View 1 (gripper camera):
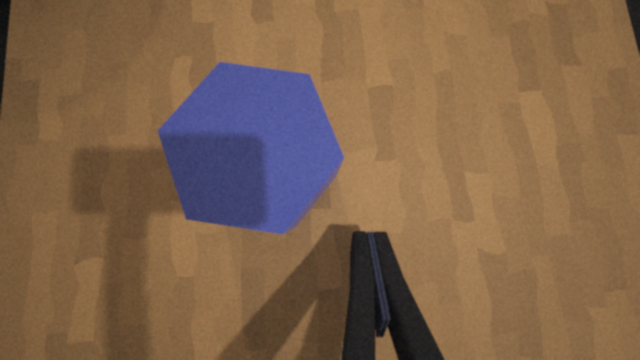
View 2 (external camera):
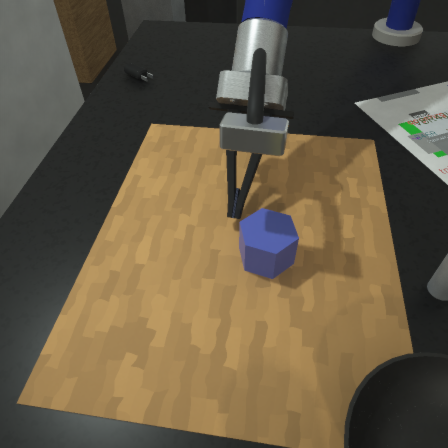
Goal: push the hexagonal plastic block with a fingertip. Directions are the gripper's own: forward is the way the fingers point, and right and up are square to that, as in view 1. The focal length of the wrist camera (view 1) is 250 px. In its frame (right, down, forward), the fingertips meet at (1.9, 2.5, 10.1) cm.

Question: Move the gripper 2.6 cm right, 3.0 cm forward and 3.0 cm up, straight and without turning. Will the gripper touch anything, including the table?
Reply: No
